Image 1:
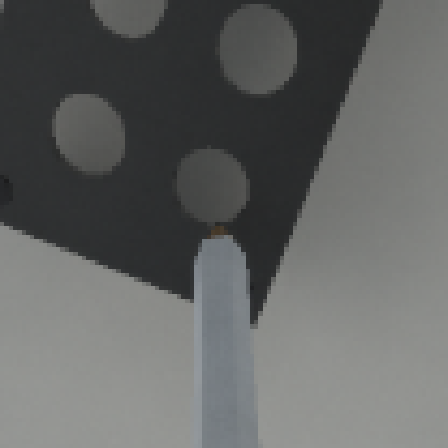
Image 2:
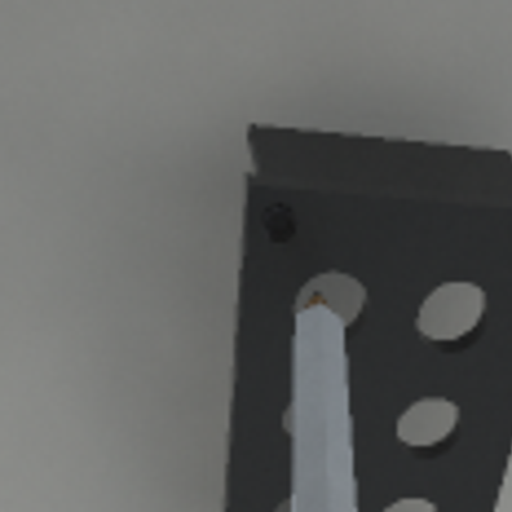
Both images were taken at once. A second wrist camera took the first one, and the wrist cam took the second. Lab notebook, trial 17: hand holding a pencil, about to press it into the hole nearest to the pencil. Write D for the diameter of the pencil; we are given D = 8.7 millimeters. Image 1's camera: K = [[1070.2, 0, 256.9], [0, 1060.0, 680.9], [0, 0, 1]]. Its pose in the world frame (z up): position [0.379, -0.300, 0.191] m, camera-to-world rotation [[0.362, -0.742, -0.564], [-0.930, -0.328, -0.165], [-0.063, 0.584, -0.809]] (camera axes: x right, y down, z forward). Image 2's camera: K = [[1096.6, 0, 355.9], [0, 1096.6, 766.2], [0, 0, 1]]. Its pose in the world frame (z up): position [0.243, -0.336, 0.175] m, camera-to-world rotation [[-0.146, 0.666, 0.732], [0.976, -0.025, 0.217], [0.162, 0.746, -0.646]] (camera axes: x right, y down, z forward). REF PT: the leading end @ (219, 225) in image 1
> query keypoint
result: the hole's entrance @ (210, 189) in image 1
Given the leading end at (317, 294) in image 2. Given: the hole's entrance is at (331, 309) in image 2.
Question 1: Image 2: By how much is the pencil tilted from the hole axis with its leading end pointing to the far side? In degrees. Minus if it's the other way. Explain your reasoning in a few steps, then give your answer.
Leading end at (317, 294)
50 mm back along its center line: (321, 424)
If it were straight, that would be at (364, 454)
The difference has a component of 39.7 px to the near side
At about 6.02 px/mm, that's 39.7 / 6.02 = 6.6 mm
Its back end leans asin(6.6 / 50) = 8° that way, so its leading end points to the far side
Answer: +8

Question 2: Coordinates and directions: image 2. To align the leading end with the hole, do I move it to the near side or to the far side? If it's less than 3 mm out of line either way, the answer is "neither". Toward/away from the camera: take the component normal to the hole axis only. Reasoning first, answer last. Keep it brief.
Image 2: leading end at (317, 294), hole at (331, 309)
Image 1: leading end at (219, 225), hole at (210, 189)
Let g be the gap along the axis, d the offset away from image 2's camera, and s the offset to the right in image 2
s ≈ -1.6 mm
In image 2 it looks -3.2 mm out along the axis: 0.46 g + 0.89 d + 0.01 s = -3.2
In image 1 it looks 4.4 mm out along the axis: 0.22 g - 0.84 d + 0.5 s = 4.4
Solving: g = 3.4 mm, d = -5.3 mm
Answer: Far side

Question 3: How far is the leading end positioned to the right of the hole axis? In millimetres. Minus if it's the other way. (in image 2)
-1.6
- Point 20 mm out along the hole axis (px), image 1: (198, 214)
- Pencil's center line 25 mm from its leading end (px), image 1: (220, 281)
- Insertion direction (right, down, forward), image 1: [0.06, -0.58, 0.81]
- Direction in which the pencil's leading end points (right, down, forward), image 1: [-0.04, -0.68, 0.73]
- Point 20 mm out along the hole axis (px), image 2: (348, 366)
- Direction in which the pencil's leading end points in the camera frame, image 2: [-0.04, -0.68, 0.73]
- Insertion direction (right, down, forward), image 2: [-0.16, -0.75, 0.65]
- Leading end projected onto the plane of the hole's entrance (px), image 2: (314, 285)
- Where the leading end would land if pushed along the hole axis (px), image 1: (220, 220)

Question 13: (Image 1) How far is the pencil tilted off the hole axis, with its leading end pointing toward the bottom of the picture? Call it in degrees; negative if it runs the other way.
-7

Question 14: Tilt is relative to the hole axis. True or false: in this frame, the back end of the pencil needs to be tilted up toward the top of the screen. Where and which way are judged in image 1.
True

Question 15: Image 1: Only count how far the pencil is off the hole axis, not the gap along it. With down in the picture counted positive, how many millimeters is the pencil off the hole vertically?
5.3 mm

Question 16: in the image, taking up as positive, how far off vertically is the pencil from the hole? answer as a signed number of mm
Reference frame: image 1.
-5.3 mm
